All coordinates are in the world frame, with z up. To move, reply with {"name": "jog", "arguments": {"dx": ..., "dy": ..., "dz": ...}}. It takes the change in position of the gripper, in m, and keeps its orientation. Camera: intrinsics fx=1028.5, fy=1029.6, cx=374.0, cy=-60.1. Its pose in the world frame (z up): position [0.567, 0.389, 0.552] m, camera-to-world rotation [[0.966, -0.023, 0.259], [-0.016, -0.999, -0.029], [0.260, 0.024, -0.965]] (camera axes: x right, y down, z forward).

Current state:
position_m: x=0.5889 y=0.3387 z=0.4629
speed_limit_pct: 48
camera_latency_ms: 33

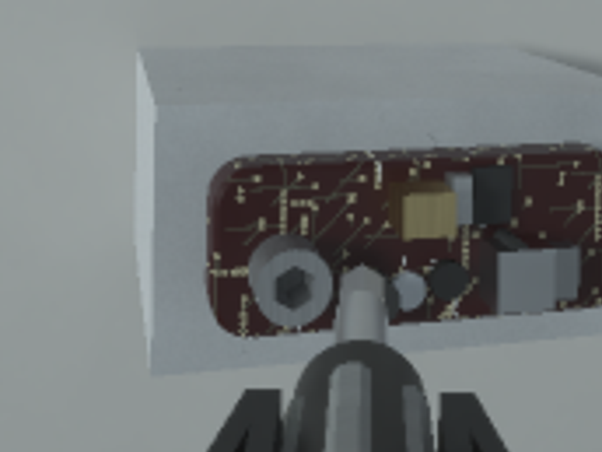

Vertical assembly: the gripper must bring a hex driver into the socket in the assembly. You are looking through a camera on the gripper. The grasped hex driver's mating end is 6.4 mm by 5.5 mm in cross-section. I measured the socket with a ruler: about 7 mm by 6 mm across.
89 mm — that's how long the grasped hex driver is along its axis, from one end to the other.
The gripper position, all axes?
x=0.5889 y=0.3387 z=0.4629
